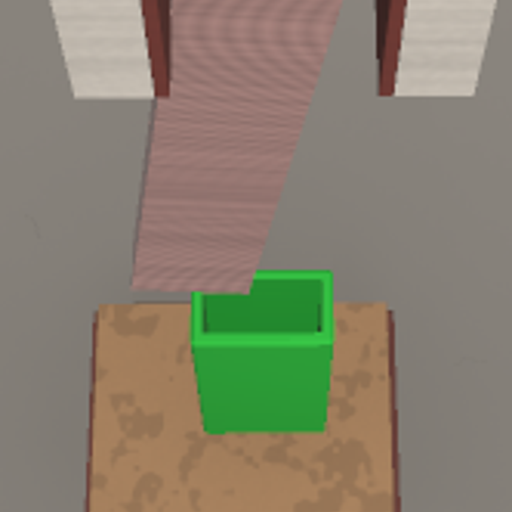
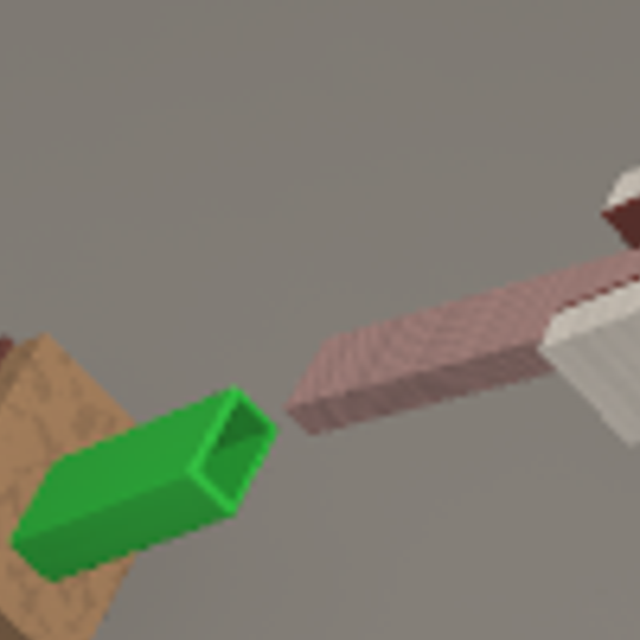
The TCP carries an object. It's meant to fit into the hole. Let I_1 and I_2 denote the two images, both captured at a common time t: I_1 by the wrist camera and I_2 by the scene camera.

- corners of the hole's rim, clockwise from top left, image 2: (239,397), (271,429), (232,504), (199,471)
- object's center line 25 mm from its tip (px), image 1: (213,167)
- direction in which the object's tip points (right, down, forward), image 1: [-0.13, 0.43, 0.89]
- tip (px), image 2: (317,387)
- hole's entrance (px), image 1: (262,305)

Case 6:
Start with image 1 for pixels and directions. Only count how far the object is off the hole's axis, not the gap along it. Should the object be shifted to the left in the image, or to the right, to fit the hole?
It should be shifted to the right.

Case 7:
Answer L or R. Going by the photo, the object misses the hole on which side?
L
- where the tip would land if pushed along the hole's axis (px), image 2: (258,410)
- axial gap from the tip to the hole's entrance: 1.08 cm
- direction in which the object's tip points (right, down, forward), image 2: [-0.57, 0.19, 0.80]
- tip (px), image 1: (190,268)
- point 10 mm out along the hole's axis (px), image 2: (290,428)
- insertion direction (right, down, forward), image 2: [-0.62, 0.28, 0.73]
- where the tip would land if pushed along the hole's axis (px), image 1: (195,304)

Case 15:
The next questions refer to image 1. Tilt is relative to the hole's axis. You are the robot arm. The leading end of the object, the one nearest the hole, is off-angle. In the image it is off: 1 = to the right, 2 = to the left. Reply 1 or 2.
2
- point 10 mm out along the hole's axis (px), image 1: (261,273)
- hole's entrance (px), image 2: (235,450)
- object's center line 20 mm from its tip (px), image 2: (424,357)
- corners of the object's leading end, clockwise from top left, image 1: (132,243), (248,248), (248,294), (131,289)

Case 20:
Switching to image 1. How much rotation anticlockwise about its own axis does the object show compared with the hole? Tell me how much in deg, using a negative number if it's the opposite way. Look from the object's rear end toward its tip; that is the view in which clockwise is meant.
0

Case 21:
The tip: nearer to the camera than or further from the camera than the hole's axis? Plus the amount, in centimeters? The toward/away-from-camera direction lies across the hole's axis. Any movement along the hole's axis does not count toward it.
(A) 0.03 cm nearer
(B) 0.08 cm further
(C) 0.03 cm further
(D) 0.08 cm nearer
B

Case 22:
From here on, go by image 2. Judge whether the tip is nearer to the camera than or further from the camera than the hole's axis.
further
